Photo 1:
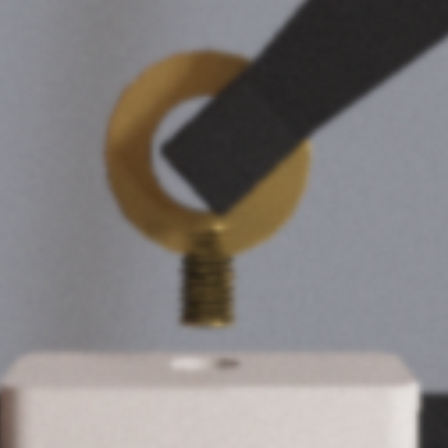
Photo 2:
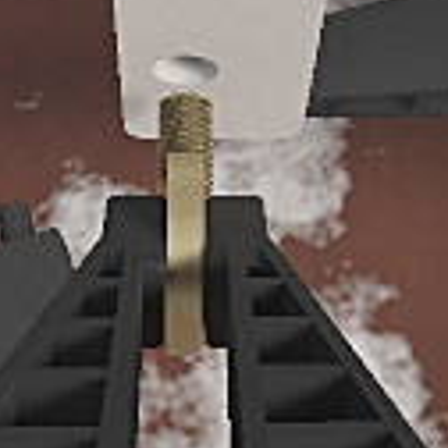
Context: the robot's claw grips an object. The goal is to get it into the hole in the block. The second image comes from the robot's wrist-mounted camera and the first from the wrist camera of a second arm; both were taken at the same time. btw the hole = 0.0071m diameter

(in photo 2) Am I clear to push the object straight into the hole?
Yes. It's lined up and straight, so guide it straight in.
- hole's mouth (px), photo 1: [205, 363]
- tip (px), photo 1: [207, 324]
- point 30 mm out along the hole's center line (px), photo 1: [206, 61]
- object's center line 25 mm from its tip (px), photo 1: [209, 71]
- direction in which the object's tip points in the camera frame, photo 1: [-0.02, 0.99, 0.11]
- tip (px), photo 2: [185, 102]
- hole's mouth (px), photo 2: [185, 70]
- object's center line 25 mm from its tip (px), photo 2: [184, 329]
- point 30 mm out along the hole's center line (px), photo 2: [183, 340]
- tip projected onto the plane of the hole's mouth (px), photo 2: [186, 69]
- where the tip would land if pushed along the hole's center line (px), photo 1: [206, 363]
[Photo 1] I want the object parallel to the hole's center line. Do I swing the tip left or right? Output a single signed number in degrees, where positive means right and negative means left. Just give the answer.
0
